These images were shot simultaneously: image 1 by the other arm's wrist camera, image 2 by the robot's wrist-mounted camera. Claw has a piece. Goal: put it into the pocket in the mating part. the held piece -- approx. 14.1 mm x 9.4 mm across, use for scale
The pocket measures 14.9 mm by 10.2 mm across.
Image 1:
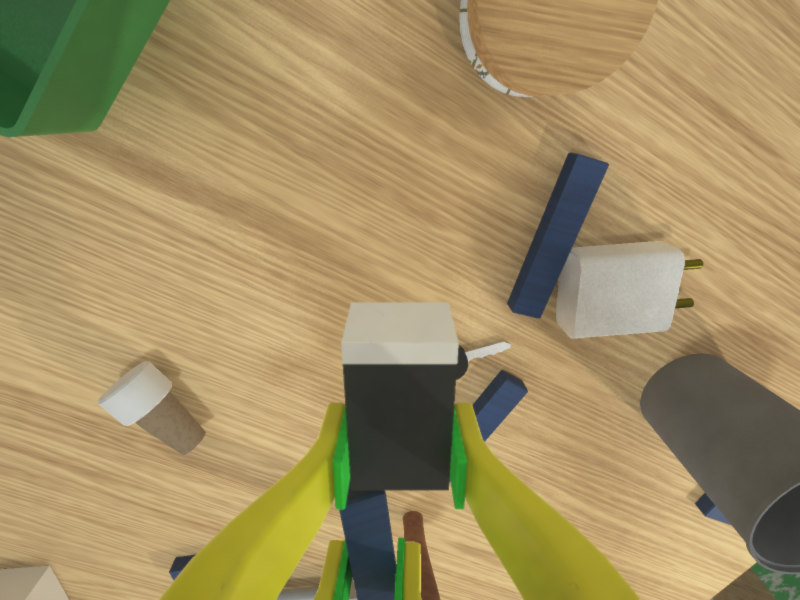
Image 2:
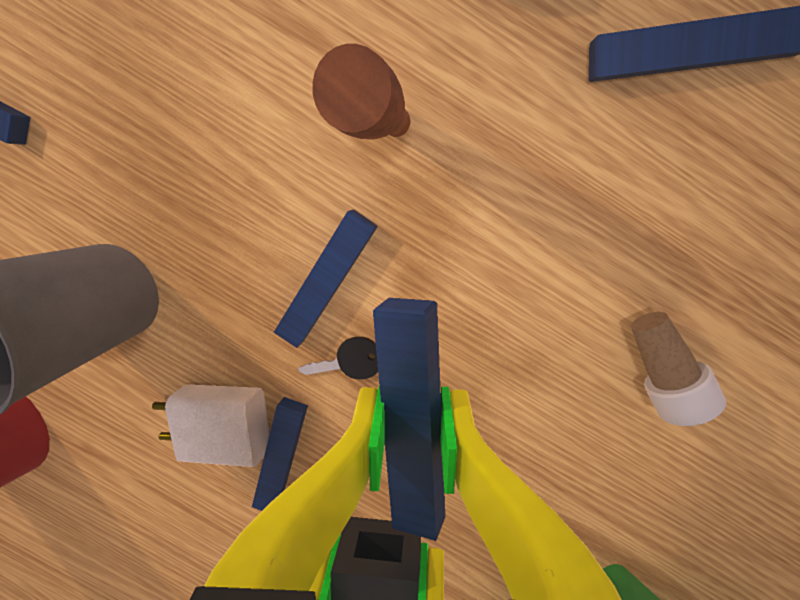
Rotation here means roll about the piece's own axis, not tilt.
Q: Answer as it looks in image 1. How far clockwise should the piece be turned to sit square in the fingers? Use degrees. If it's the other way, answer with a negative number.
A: 20.3

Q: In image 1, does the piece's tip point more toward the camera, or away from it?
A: toward

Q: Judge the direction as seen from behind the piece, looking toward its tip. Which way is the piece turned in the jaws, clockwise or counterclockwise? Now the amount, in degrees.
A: clockwise, 20.3°
